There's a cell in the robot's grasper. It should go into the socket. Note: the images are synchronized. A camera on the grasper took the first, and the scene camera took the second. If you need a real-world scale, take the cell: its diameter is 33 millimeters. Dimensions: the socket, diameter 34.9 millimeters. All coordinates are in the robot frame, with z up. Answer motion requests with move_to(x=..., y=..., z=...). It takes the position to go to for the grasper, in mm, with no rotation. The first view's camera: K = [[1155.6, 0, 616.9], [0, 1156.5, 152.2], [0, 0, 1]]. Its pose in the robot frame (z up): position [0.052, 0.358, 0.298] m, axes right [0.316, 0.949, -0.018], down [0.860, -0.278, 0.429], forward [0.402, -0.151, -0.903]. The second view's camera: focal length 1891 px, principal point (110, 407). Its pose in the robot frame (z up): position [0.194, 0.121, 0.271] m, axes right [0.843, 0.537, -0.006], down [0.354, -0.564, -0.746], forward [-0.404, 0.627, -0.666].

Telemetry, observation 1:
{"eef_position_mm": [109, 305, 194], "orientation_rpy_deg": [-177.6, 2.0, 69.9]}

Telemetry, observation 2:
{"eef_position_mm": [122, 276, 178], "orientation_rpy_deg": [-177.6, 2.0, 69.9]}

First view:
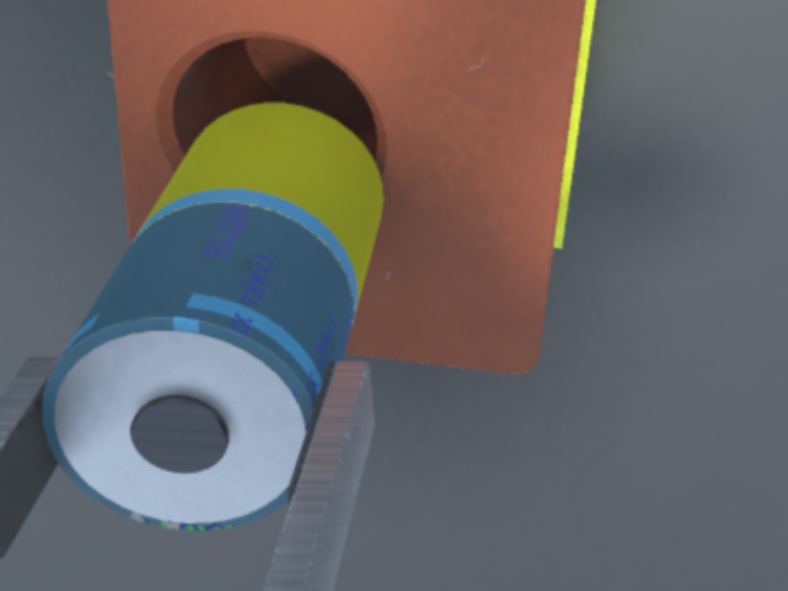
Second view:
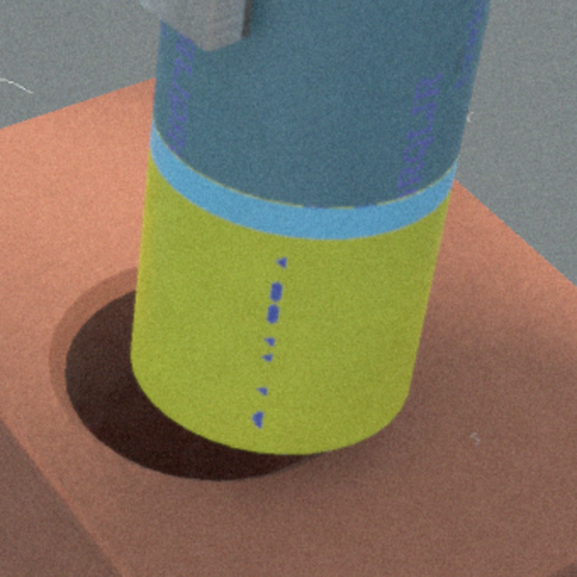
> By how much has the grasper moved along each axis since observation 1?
[13, -29, -16]
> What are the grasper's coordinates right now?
[122, 276, 178]
